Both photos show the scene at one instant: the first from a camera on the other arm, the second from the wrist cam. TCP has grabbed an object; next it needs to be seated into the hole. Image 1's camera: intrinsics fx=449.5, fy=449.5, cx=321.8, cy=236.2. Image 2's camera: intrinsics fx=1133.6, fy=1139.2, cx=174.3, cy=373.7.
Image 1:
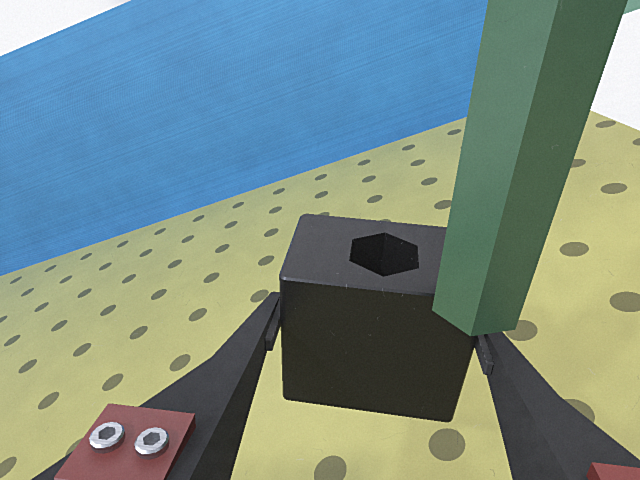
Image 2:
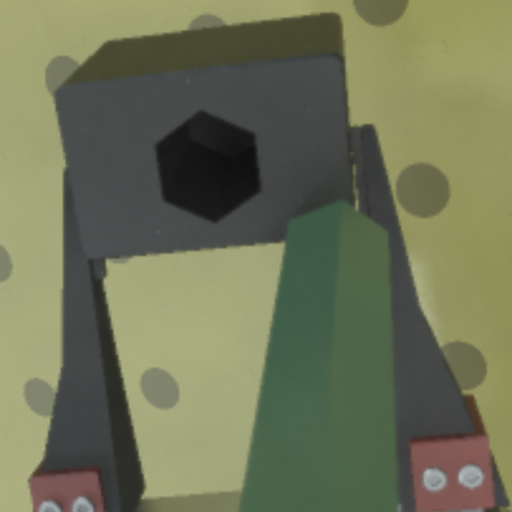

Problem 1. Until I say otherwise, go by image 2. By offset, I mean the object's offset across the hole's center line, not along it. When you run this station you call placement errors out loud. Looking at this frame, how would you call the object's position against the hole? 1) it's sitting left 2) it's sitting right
2
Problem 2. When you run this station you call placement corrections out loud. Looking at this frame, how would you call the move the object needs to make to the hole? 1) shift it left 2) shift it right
1
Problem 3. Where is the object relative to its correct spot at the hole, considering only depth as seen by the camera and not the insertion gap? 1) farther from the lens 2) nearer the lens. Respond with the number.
1
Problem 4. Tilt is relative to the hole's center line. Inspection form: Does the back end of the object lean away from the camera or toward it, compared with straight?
The back end leans 3.0° away from the camera.
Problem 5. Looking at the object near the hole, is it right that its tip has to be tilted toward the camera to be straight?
No
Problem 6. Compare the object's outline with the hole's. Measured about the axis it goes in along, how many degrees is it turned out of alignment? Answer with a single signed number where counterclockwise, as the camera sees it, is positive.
-12.0 degrees
